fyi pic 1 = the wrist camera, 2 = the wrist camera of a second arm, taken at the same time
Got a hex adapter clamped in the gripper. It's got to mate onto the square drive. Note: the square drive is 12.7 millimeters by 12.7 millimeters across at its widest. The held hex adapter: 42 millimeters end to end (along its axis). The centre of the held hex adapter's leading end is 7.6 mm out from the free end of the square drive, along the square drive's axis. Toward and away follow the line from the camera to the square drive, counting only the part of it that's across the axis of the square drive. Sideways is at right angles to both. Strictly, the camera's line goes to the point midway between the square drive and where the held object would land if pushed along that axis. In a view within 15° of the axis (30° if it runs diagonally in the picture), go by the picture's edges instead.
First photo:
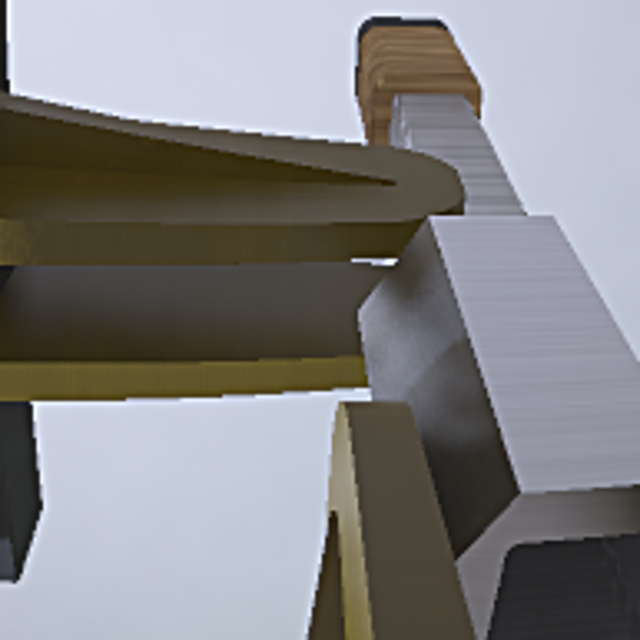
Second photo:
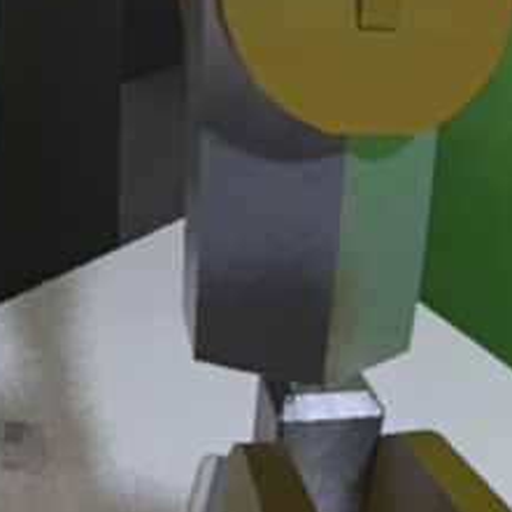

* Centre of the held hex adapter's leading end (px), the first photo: (479, 309)
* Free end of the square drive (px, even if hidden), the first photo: (495, 316)
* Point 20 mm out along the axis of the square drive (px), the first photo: (531, 420)
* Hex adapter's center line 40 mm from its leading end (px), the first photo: (576, 582)
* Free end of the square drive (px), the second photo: (322, 374)
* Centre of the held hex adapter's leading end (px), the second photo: (290, 331)
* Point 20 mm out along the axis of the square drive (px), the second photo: (340, 208)
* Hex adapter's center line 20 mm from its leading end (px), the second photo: (305, 144)
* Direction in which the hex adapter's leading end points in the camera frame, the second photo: [0.00, 0.97, 0.24]
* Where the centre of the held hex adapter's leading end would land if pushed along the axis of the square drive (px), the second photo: (284, 393)
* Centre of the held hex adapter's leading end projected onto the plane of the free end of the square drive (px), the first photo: (467, 275)

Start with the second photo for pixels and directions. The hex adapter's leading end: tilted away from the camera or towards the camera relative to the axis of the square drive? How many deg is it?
Towards, 1°

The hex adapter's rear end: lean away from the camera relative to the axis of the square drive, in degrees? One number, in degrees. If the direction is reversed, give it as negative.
1

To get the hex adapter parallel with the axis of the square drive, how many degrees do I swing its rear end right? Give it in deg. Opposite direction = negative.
0

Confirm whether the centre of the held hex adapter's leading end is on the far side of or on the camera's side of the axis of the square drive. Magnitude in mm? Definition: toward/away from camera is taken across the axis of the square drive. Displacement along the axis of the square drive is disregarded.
Camera's side, 5 mm

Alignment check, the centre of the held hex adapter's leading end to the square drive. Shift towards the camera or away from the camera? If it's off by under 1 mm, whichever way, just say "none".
Away

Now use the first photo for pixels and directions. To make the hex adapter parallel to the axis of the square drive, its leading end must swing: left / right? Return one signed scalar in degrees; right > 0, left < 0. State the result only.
1

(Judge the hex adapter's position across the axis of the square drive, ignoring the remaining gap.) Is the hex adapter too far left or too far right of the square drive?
left

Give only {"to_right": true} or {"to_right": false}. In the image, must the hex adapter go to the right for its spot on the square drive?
{"to_right": true}

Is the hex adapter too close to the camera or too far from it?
Too close

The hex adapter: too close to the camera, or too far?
Too close
